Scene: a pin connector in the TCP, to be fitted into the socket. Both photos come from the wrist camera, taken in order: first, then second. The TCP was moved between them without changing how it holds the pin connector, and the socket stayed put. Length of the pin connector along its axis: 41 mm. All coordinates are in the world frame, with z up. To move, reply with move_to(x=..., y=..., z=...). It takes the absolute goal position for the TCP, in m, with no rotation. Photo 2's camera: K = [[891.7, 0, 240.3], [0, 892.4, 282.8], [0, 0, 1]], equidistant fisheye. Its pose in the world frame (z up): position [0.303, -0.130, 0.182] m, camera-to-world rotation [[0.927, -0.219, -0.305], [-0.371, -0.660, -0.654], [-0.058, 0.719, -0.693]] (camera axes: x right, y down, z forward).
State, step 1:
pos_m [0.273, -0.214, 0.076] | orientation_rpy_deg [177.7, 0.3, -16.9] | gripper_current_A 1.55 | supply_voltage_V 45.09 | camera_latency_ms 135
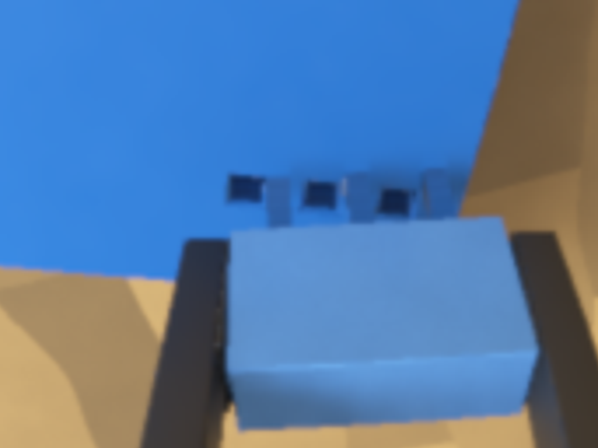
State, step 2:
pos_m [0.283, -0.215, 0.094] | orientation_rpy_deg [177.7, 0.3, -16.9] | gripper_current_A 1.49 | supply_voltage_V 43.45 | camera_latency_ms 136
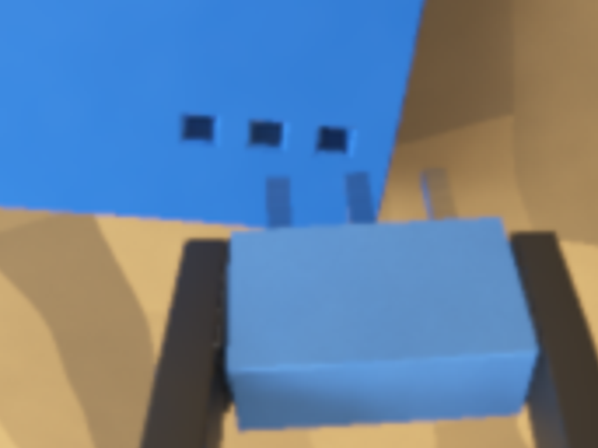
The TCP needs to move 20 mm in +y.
move_to(x=0.283, y=-0.195, z=0.094)
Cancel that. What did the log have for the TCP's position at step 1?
[0.273, -0.214, 0.076]
